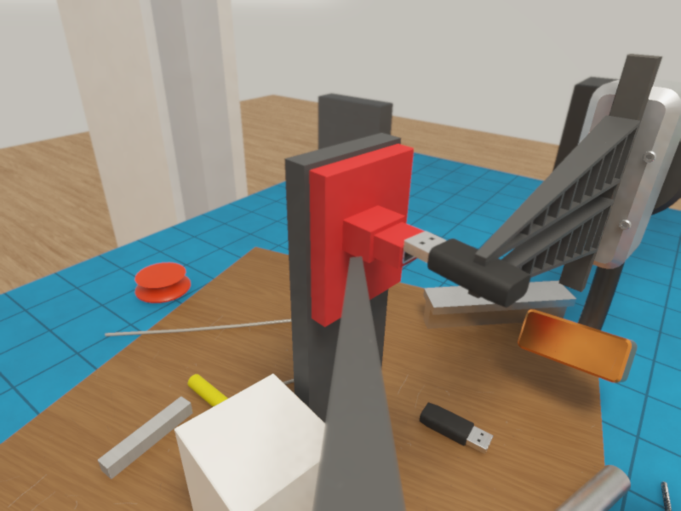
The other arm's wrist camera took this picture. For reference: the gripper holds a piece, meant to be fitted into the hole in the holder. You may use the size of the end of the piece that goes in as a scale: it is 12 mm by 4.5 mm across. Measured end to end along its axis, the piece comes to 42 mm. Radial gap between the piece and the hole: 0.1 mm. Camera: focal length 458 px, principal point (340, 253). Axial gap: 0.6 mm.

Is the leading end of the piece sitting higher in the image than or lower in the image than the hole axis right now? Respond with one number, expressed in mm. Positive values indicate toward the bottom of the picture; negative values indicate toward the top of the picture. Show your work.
Tip at (414, 240), hole at (414, 250)
Gap along the axis ≈ 0.6 mm
Pushed straight in, it lands at (413, 240)
Its miss has a component of 9.5 px toward the top of the picture
Scale that way ≈ 2.71 px/mm
Offset = 9.5 / 2.71 = 3.5 mm
So: -3.5
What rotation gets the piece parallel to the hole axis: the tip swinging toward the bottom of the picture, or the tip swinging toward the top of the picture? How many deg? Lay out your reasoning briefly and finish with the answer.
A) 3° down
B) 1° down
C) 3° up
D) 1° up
Tip at (414, 240)
30 mm back along its center line: (484, 274)
If it were straight, that would be at (488, 271)
The difference has a component of 4.4 px toward the bottom of the picture
At about 3.09 px/mm, that's 4.4 / 3.09 = 1.4 mm
Its tail end leans asin(1.4 / 30) = 3° that way, so its tip points toward the top of the picture
So: A
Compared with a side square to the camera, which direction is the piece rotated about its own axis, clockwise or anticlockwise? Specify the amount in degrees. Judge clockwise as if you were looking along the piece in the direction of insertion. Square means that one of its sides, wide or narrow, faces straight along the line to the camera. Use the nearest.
anticlockwise, 33°
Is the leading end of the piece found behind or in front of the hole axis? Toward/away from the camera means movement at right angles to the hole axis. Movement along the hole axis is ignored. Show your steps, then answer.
Tip at (414, 240), hole at (414, 250)
Gap along the axis ≈ 0.6 mm
Pushed straight in, it lands at (413, 240)
Its miss has a component of 5.5 px toward the viewer
Scale that way ≈ 1.35 px/mm
Offset = 5.5 / 1.35 = 4.1 mm
So: in front
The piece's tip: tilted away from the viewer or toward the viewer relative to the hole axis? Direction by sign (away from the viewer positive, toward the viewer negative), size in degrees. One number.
4
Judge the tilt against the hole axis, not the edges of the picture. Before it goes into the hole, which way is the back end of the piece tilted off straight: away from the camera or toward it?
The back end is tilted 4° toward the camera.
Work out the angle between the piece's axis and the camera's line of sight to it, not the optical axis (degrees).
57°
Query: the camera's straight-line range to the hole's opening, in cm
17.4 cm
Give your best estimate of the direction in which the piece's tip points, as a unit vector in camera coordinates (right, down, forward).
[-0.65, -0.39, 0.65]
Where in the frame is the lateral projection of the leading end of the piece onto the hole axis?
(415, 251)
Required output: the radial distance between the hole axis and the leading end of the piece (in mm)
5.4 mm
